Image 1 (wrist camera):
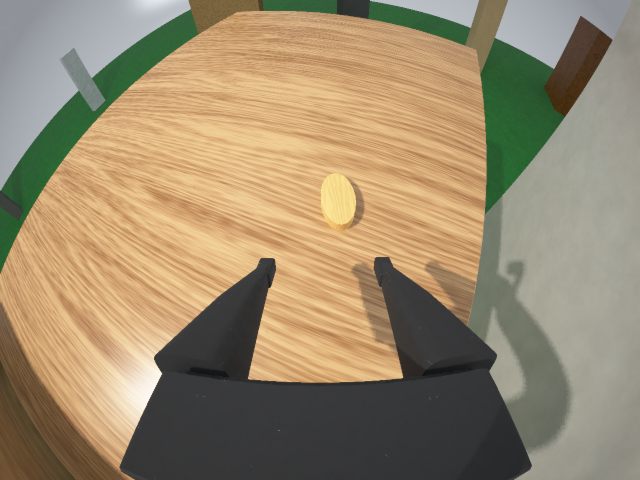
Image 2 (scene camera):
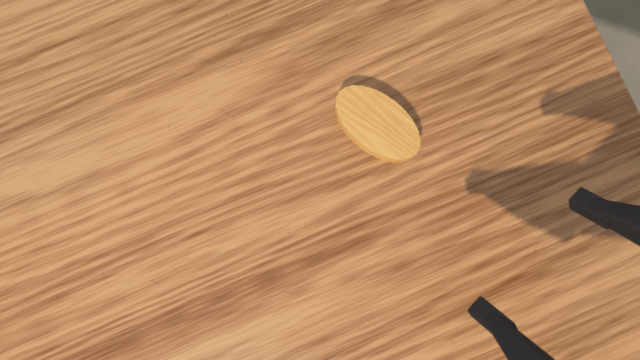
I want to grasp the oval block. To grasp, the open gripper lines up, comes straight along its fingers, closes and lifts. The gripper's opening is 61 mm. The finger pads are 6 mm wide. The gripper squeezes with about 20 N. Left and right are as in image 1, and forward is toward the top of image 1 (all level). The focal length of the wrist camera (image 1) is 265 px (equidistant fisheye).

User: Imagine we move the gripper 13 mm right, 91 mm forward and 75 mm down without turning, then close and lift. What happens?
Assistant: It's held firmly, and lifts cleanly.
